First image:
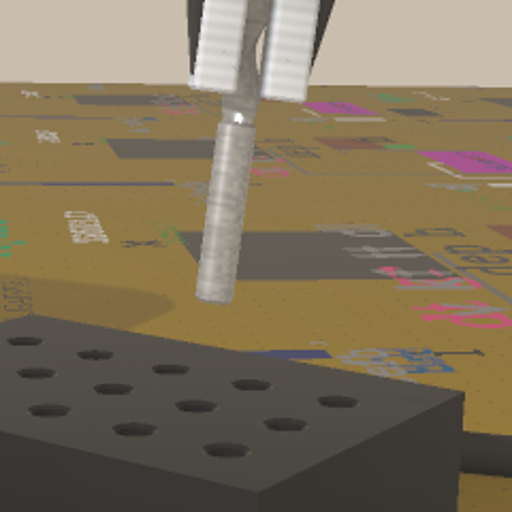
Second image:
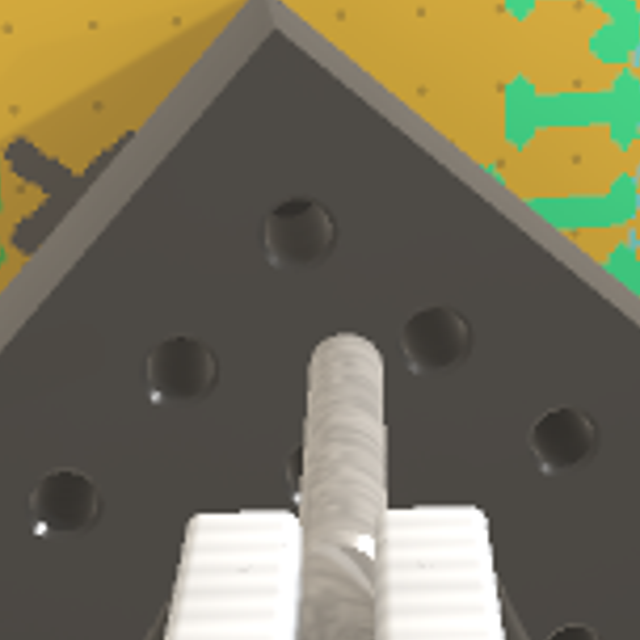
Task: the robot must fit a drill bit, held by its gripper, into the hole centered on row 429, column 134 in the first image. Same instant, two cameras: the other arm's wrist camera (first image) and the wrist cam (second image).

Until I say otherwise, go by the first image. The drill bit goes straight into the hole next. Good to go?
Not yet. Tilt the drill bit's tail end 6° to the left and 4° nearer to the camera, pivoting on its leading end. Move the drill bit 11.5 mm to the left and 6.7 mm further from the camera. Then slide it straight in.
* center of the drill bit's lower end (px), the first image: (213, 301)
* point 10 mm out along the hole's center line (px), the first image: (135, 366)
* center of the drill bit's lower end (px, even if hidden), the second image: (346, 363)
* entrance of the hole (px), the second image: (435, 340)
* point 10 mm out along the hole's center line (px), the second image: (454, 386)
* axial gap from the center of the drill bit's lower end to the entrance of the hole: 21.8 mm
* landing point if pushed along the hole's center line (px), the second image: (321, 266)
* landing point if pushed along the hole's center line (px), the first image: (209, 443)

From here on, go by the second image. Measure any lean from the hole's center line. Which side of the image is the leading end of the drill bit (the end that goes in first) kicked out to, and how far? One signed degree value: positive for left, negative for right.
-8°

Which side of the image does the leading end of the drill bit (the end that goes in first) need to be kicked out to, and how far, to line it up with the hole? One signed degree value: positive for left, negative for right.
8°

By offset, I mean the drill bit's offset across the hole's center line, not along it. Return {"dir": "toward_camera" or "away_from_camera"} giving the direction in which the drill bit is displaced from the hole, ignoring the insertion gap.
{"dir": "toward_camera"}

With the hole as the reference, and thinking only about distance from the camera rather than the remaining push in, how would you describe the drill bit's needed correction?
Further from the camera
